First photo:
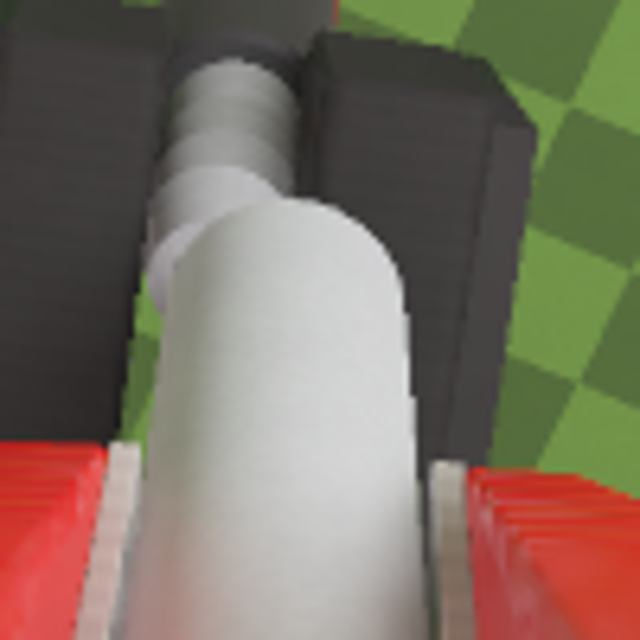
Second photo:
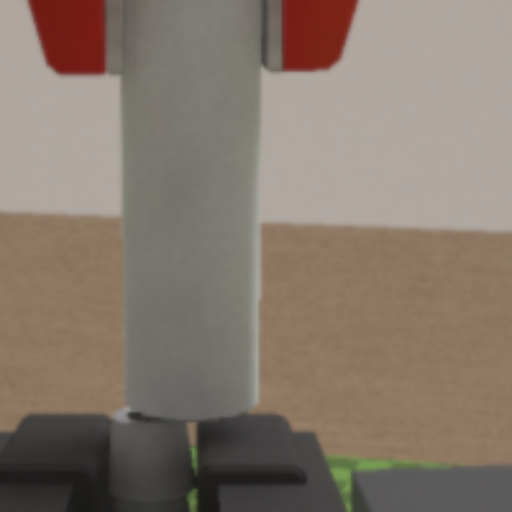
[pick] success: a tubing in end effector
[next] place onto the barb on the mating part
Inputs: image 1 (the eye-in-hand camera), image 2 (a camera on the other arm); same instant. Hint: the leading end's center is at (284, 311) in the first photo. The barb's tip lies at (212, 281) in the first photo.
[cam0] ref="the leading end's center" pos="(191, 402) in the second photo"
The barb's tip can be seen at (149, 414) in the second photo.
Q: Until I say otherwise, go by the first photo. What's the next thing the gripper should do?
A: Shift the tubing 3.6 mm left and 0.7 mm to the near side. Then guide it straight on.
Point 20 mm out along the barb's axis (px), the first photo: (192, 429)
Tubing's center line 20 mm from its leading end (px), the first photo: (280, 468)
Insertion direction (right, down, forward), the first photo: [0.05, -0.28, 0.96]
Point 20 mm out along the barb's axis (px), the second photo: (144, 181)
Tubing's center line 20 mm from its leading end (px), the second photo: (191, 167)
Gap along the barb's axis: 1.2 mm
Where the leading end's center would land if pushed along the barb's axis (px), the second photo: (191, 416)
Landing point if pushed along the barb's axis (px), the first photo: (285, 302)
